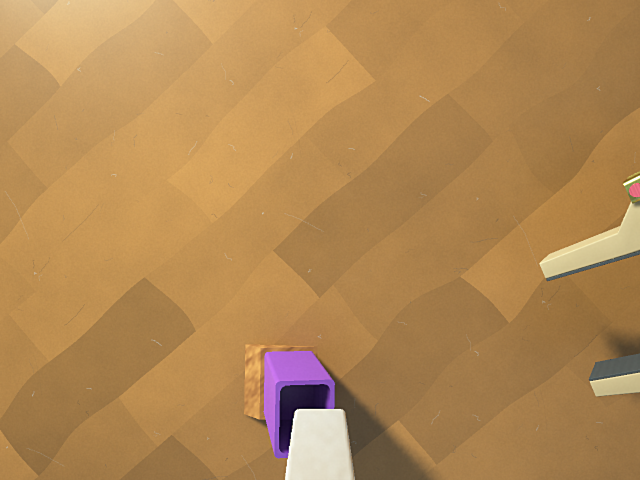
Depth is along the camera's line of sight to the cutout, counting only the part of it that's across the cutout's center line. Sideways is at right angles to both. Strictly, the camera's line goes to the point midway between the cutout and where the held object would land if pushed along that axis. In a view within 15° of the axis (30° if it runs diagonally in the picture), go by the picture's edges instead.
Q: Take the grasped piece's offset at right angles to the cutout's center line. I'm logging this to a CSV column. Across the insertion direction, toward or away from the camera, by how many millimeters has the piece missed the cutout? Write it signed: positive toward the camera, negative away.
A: 1.4
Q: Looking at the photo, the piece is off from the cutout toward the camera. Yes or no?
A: Yes
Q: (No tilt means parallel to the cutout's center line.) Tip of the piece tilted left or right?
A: Right
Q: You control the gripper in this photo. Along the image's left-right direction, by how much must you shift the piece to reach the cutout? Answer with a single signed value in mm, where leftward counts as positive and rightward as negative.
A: +1.2 mm
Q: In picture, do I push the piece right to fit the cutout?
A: No
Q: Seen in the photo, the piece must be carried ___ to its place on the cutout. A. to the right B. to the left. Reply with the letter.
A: B
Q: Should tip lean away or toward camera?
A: toward
